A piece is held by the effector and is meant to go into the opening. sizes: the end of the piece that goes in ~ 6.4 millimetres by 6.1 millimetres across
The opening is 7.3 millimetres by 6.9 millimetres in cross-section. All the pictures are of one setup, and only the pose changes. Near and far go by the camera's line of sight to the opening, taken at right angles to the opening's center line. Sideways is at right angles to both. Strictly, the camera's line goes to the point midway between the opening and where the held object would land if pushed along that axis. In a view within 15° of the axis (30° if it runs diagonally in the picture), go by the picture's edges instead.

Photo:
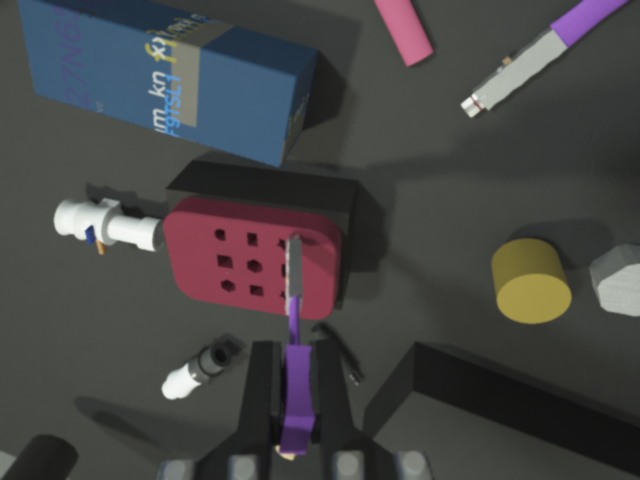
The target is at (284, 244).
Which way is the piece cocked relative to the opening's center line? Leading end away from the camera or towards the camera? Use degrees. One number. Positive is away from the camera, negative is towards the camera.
5
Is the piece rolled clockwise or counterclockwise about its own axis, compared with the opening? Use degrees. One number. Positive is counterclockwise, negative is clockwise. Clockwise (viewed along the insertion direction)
-8
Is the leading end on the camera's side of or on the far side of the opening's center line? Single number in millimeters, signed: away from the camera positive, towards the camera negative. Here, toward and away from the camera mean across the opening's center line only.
-5.7
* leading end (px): (293, 239)

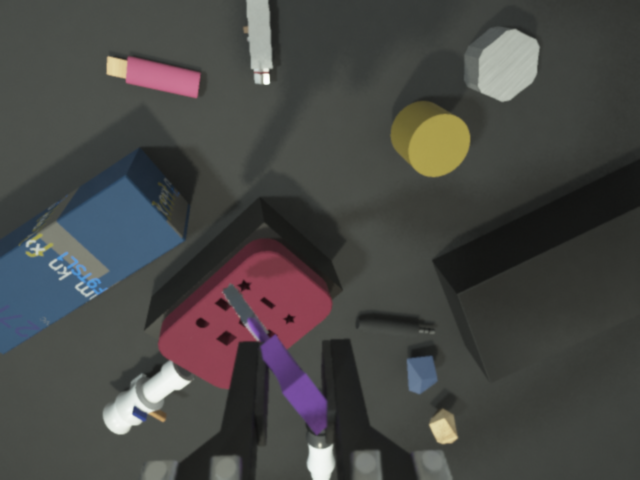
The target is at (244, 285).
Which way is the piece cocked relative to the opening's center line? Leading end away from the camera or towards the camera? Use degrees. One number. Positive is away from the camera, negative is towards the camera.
14
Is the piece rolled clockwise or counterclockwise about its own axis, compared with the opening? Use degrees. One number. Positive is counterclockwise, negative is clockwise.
-15
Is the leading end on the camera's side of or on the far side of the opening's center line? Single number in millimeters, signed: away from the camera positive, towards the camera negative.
-7.3
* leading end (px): (229, 290)

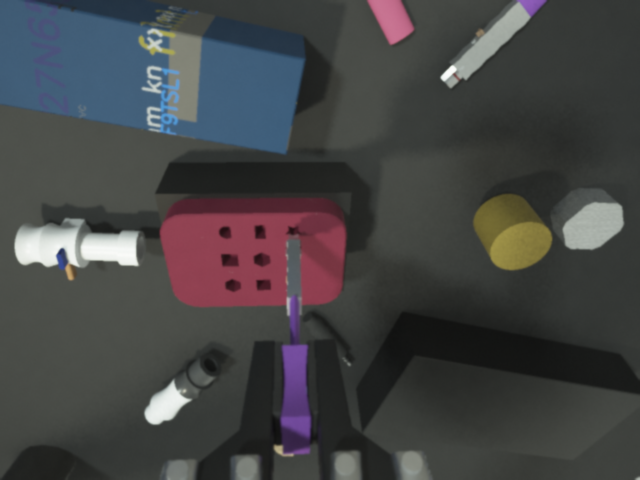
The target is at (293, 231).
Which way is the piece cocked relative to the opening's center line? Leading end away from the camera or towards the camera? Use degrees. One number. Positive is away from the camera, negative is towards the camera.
0
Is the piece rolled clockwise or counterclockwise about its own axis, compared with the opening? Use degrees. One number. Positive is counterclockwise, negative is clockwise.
0
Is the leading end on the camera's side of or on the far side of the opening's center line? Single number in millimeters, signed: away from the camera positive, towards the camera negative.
0.0
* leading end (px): (293, 239)

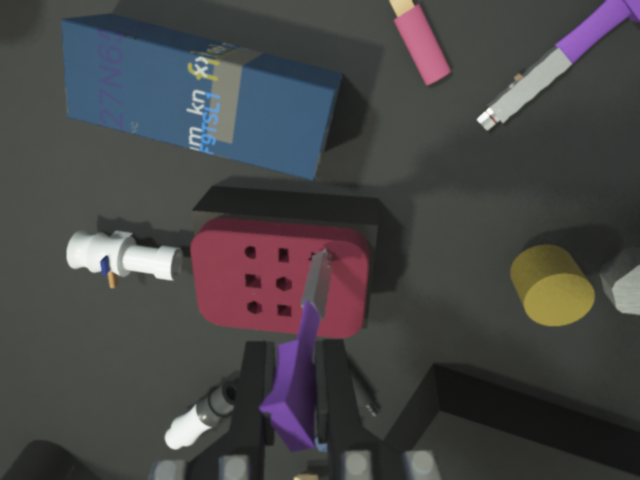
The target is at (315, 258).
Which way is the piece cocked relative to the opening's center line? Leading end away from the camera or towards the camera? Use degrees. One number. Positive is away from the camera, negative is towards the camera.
0
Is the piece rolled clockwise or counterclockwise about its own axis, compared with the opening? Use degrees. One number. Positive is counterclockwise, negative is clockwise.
27
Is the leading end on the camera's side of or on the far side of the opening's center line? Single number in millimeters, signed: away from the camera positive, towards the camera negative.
-3.1
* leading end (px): (324, 254)
